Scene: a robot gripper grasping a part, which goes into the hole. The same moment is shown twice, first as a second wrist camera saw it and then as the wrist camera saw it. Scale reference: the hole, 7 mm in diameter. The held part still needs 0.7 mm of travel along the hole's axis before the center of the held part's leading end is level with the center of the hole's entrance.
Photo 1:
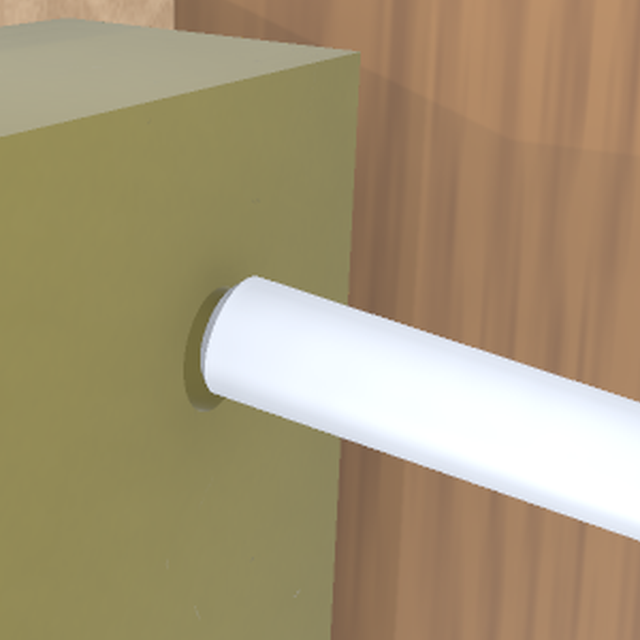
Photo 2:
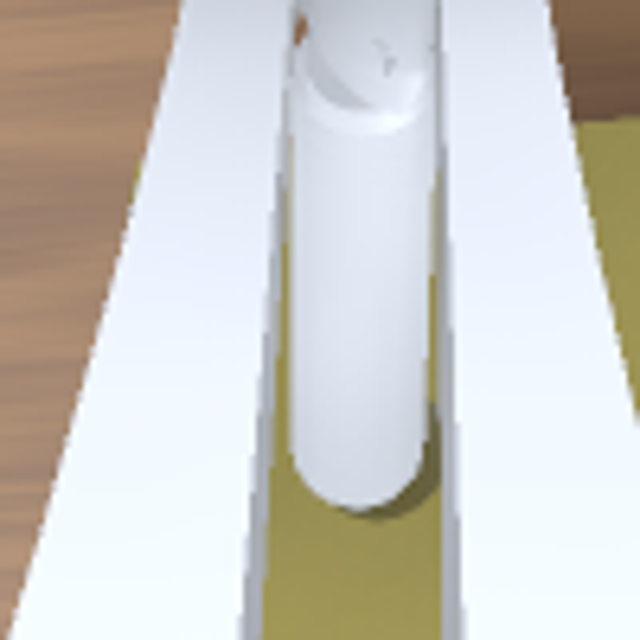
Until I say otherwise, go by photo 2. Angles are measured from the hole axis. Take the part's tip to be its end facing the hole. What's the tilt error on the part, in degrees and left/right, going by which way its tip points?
9° left
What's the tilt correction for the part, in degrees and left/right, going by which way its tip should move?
9° right
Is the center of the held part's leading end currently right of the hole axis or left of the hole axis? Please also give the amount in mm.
1 mm left
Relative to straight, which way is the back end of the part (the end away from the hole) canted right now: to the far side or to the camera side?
Camera side
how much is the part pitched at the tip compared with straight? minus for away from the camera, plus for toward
-3°
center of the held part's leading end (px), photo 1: (226, 331)
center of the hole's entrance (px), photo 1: (215, 349)
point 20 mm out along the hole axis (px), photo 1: (560, 404)
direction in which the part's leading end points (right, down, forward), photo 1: [-0.94, -0.28, 0.19]
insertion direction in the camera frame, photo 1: [-0.97, -0.12, 0.22]
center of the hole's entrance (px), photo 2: (383, 450)
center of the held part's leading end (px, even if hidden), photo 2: (357, 448)
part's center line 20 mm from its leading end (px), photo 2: (362, 189)
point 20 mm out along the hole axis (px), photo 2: (320, 194)
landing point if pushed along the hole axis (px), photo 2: (359, 457)
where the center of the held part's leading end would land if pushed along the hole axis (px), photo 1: (214, 329)
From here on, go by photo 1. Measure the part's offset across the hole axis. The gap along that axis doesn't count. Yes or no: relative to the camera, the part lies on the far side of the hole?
No
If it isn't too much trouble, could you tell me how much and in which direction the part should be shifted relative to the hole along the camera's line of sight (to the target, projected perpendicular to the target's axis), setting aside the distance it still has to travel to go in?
1 mm away from the camera
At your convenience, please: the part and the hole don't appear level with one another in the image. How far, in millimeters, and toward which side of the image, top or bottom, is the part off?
Toward the top, 1 mm
